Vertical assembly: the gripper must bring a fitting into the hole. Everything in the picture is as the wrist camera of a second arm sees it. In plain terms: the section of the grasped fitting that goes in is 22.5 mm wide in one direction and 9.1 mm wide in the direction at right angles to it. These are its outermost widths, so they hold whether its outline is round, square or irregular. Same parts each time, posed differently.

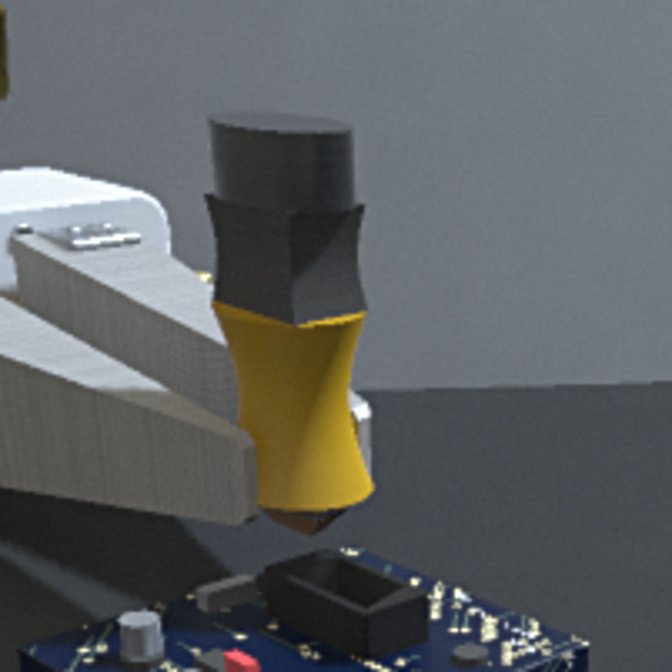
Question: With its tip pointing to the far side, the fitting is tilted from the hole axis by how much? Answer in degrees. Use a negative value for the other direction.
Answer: 1
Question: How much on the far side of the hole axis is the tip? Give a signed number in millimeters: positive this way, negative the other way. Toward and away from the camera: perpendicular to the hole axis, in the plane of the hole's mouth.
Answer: 14.6
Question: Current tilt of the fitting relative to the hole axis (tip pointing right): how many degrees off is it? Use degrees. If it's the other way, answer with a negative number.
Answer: 0
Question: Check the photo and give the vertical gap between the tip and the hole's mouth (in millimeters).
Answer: 4.8 mm

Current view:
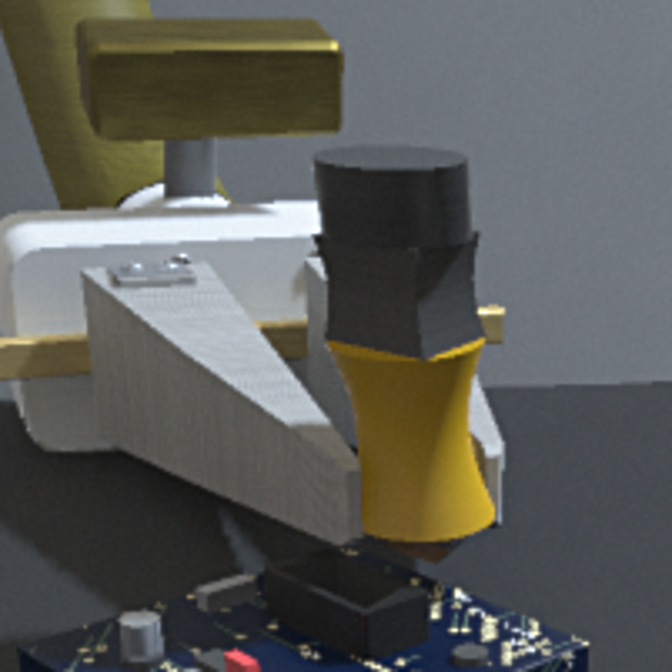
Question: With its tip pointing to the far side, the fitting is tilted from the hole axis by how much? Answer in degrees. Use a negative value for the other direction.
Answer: 3
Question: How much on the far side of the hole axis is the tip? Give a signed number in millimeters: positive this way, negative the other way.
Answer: 10.4
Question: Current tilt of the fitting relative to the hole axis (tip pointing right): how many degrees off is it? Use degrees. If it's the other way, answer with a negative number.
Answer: 4
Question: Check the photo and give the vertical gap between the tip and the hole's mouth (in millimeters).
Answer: 0.6 mm

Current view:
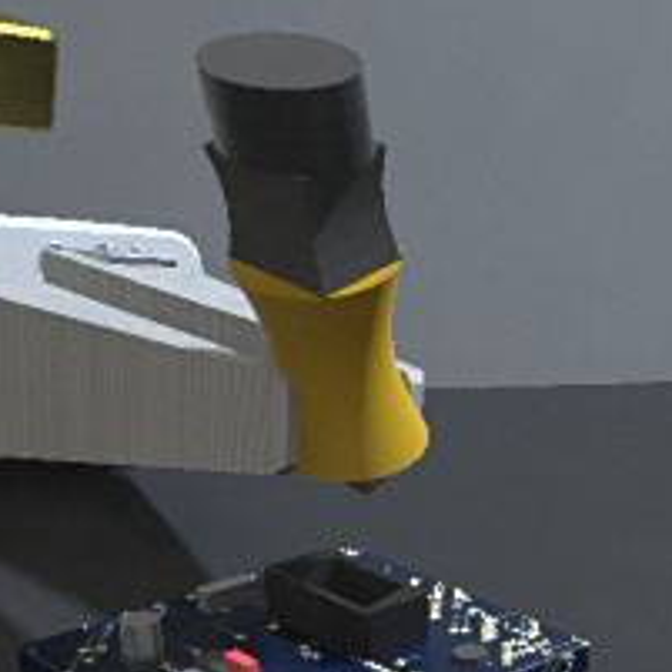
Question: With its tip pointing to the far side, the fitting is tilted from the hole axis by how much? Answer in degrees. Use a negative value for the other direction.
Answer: 15
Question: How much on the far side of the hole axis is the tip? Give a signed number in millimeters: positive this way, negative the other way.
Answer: -0.7
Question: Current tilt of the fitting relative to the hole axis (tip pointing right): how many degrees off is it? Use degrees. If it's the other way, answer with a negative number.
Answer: 7
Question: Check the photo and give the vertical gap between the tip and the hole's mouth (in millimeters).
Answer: 18.4 mm

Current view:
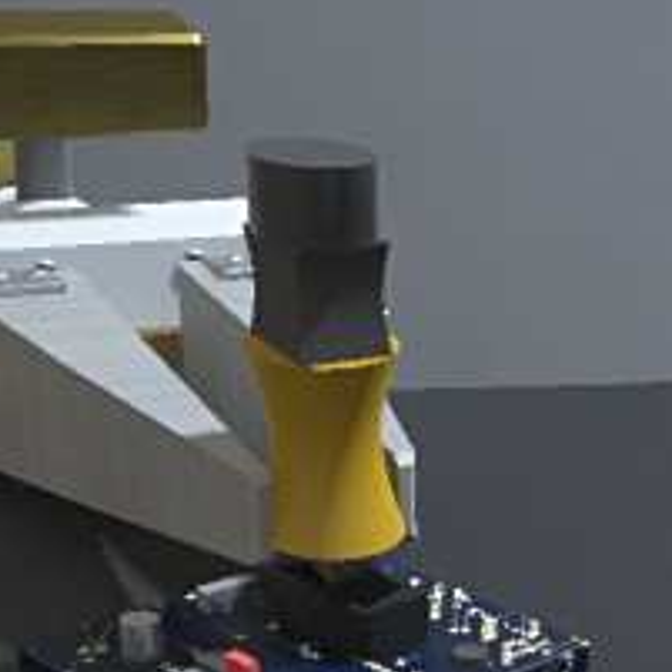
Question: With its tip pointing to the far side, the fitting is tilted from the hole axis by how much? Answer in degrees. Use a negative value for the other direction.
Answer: 2
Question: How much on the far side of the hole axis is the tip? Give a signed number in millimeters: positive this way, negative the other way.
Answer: -1.4
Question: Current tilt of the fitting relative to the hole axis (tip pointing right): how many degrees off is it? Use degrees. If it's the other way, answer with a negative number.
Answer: 1
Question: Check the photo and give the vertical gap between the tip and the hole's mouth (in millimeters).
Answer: 2.2 mm

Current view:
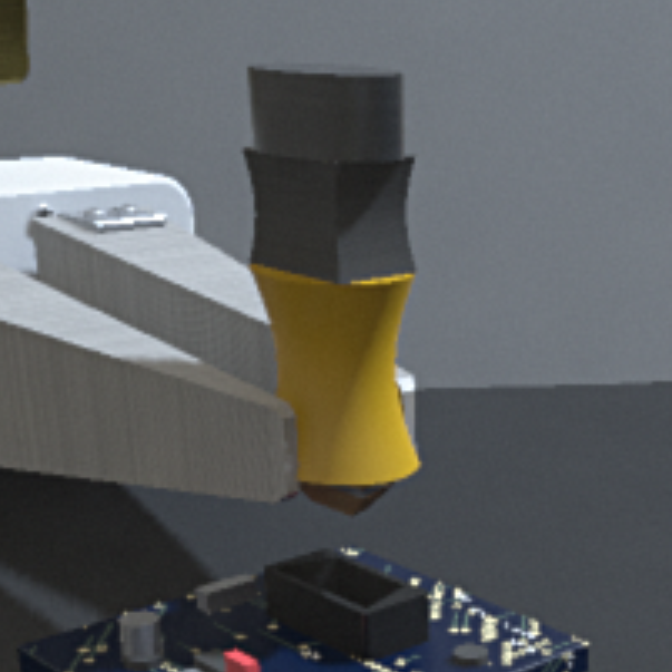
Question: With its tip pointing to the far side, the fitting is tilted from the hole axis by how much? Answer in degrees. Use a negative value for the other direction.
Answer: 0
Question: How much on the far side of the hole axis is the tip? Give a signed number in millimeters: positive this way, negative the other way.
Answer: 0.0
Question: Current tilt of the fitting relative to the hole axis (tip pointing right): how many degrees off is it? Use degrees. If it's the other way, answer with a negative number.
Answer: 0
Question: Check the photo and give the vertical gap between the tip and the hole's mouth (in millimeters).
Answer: 13.4 mm

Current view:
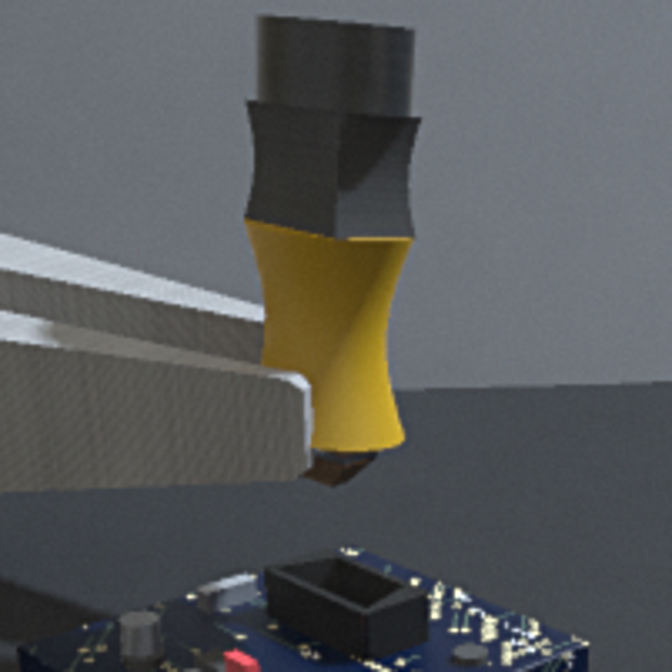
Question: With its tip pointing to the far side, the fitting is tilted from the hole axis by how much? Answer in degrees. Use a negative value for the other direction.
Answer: -3
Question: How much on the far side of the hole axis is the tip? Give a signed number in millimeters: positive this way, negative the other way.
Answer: -4.8
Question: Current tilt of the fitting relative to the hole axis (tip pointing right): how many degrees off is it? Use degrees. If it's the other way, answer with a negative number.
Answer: -4
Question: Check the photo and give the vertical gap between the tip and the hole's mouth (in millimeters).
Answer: 20.0 mm

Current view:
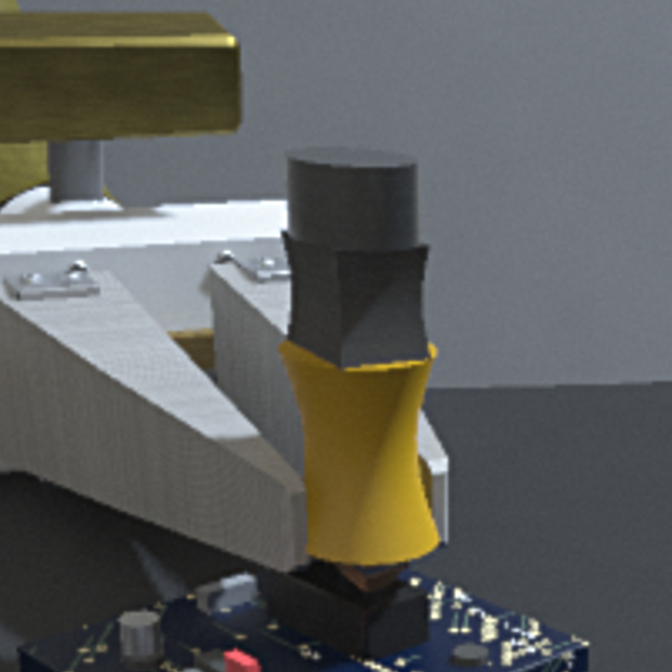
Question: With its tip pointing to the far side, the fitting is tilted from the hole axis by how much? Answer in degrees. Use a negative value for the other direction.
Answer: -1
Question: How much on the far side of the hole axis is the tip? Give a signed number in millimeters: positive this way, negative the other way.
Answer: -4.4
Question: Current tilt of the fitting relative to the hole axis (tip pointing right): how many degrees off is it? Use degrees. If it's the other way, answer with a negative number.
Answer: 0
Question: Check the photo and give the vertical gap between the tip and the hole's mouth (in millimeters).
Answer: 1.5 mm

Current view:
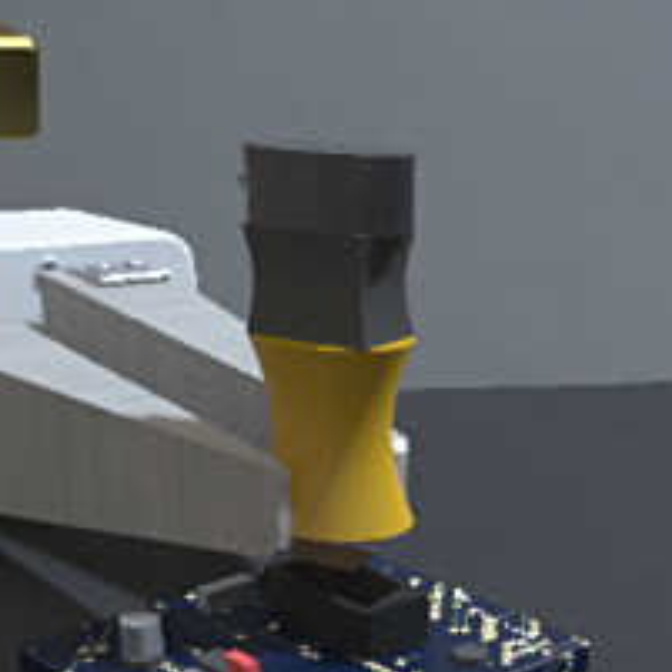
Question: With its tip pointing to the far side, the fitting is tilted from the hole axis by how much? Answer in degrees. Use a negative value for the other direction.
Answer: -1
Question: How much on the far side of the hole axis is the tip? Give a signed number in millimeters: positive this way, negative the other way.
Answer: 4.1
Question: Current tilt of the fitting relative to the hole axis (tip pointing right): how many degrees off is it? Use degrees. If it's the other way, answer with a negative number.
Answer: -2
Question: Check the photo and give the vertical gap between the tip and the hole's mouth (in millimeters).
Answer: 1.9 mm
